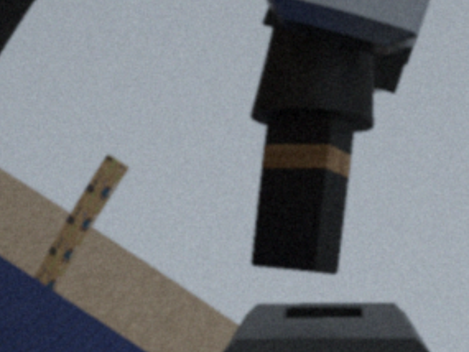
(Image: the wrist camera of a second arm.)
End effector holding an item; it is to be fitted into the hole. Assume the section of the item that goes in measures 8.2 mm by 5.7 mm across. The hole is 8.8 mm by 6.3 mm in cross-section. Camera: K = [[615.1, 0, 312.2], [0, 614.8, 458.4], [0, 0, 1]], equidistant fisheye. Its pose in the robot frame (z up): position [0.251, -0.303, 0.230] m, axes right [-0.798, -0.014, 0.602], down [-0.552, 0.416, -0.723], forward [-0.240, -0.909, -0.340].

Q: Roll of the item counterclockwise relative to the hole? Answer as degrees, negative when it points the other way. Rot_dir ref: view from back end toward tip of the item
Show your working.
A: Across its tip, its midline runs from [265, 267] to [325, 273]
Matched to the hole, that would run from [260, 267] to [328, 274]
So it's rolled about 28° clockwise
Answer: -28

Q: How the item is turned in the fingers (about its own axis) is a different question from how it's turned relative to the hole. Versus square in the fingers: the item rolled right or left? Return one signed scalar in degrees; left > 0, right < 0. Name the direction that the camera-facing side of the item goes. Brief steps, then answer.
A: Across its tip, its midline runs from [265, 267] to [325, 273]
Square in the fingers, that would run from [260, 267] to [328, 274]
So it's rolled about 28° left
Answer: 28

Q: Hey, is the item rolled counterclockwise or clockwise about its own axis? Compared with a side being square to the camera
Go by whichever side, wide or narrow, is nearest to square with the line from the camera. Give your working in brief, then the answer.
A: Across its tip, its midline runs from [265, 267] to [325, 273]
Square to the camera, that would run from [260, 267] to [328, 274]
So it's rolled about 30° clockwise
Answer: Clockwise

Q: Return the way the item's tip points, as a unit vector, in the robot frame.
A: [-0.51, 0.12, -0.85]

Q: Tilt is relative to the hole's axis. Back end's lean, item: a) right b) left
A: a

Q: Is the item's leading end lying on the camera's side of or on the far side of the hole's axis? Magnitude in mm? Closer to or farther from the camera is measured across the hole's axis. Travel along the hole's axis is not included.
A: 0.1 mm to the far side

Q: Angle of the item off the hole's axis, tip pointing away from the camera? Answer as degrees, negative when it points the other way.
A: -7

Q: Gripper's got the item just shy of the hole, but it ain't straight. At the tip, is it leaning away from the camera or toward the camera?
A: Toward

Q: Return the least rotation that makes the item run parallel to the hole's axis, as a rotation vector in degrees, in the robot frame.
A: [-6, 7, 4]

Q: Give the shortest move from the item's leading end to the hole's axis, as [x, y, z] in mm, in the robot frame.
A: [-2.6, 0.0, 2.0]

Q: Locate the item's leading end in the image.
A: [294, 270]

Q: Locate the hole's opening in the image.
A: [323, 312]

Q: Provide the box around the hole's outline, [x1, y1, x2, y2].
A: [283, 307, 363, 317]

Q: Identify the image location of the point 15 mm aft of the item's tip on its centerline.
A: [309, 142]

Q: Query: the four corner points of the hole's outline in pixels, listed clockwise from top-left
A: [286, 307], [360, 307], [363, 317], [283, 317]

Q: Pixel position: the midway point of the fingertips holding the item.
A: [333, 59]

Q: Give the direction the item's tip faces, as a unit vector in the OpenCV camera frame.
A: [-0.11, 0.95, 0.30]

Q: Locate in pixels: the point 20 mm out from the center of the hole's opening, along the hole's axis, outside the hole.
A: [321, 137]

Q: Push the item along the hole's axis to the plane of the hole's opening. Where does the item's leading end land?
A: [295, 312]
